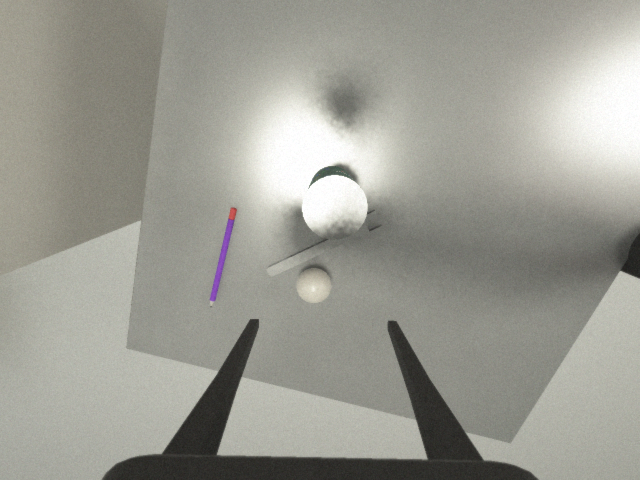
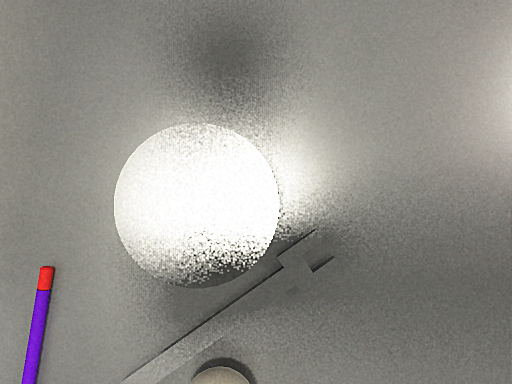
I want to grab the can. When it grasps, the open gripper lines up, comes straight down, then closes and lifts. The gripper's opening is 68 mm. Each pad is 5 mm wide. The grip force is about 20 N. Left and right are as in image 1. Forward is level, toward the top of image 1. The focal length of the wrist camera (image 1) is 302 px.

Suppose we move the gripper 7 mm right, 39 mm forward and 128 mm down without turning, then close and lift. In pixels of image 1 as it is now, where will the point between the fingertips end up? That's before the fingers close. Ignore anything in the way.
(331, 205)

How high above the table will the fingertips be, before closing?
109 mm

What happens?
It's held firmly, and lifts cleanly.
